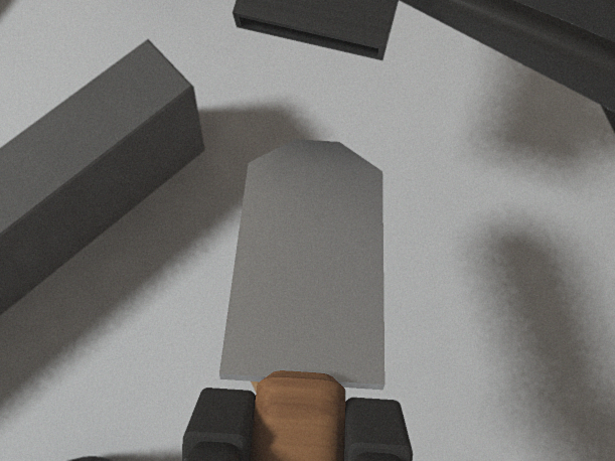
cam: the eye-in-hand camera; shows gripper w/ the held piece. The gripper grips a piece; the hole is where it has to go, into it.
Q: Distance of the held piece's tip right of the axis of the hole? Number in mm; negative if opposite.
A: 7.7
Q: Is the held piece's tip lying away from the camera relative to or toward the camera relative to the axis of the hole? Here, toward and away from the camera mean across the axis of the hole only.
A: Away
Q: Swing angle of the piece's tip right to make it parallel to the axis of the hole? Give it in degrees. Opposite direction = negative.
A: 8
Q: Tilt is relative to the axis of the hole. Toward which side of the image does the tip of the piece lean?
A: Left
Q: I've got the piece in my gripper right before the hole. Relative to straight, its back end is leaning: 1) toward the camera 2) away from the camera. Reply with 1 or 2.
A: 1
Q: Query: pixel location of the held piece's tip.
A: [317, 142]
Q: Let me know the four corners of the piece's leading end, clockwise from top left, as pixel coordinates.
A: [294, 138], [339, 141], [339, 145], [294, 142]
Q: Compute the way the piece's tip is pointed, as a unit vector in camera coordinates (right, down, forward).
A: [0.06, -0.82, 0.58]
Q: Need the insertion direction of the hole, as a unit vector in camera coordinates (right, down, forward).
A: [0.26, -0.95, 0.18]
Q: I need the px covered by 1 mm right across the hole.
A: 4.9
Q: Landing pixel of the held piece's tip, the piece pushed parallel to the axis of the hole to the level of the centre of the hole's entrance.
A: [337, 66]
